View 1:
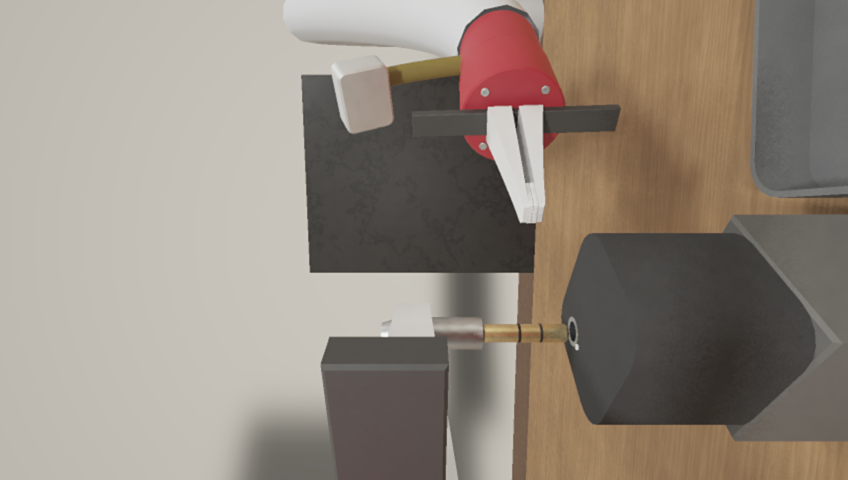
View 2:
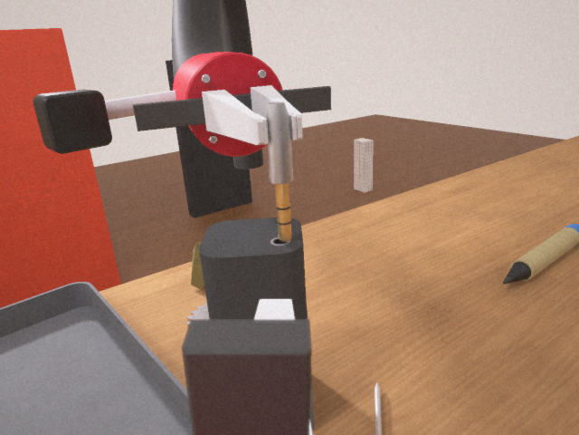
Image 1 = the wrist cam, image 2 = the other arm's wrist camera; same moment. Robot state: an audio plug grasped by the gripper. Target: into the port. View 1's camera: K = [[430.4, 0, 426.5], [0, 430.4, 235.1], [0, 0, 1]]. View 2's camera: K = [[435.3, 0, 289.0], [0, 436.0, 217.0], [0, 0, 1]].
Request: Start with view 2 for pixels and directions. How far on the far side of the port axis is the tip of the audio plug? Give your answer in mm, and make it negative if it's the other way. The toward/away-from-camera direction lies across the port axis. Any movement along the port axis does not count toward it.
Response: -1.2
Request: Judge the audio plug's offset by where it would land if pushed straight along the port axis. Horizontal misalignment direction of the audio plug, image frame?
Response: right
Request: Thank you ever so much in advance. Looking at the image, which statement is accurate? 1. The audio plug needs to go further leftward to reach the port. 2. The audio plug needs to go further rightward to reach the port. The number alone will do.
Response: 1
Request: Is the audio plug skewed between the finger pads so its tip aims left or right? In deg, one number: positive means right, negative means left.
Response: 0
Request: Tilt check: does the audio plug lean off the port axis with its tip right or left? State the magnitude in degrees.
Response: 0°
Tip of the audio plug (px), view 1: [566, 333]
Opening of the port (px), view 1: [572, 331]
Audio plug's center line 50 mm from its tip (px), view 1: [423, 333]
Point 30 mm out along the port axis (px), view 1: [485, 331]
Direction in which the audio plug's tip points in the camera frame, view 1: [1.00, 0.00, 0.00]
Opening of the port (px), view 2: [280, 241]
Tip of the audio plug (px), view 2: [285, 239]
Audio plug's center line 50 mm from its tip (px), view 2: [278, 136]
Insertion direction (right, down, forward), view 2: [0.06, 0.93, 0.37]
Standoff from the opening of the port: 1.2 mm
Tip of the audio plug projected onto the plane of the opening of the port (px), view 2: [285, 241]
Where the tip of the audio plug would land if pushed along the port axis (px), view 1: [570, 333]
